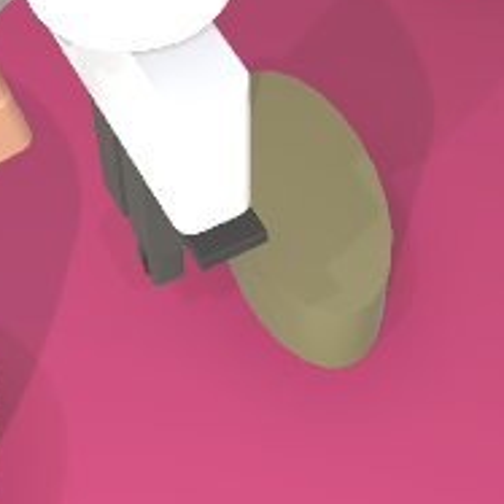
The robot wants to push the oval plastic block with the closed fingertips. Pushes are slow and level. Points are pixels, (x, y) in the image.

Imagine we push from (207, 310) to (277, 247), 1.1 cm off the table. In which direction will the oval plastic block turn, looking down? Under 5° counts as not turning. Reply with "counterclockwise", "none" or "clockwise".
none
